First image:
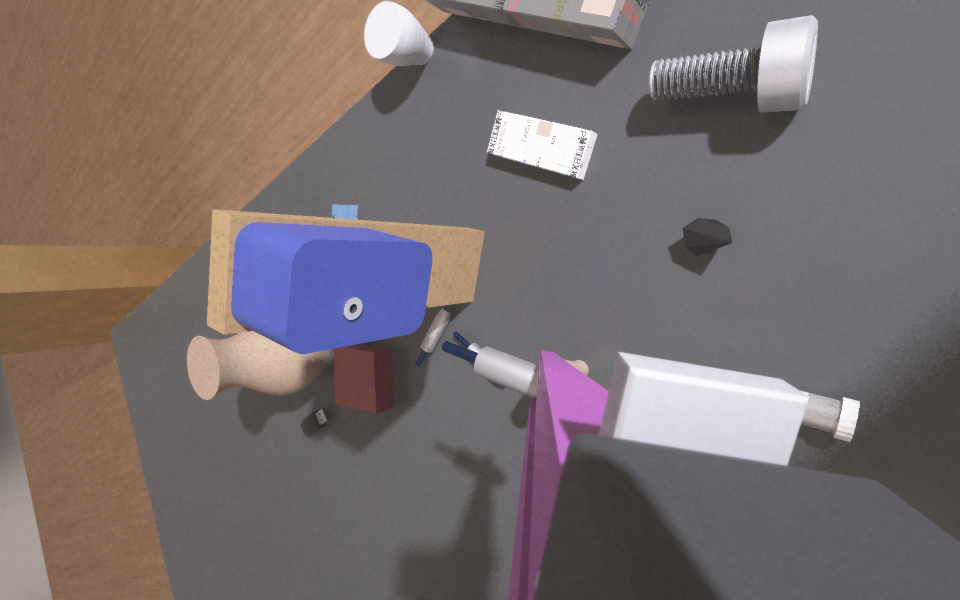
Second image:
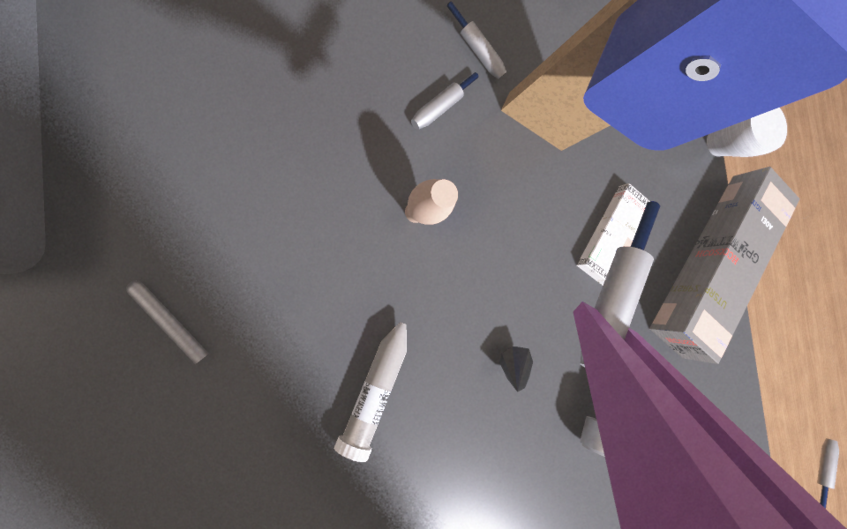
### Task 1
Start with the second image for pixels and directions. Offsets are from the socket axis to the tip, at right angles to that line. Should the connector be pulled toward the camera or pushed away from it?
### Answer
pushed

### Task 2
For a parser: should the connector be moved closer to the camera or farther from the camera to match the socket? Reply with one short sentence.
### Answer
It should be moved farther from the camera.

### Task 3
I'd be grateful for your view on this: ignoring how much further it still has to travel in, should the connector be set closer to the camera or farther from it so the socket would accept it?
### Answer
farther
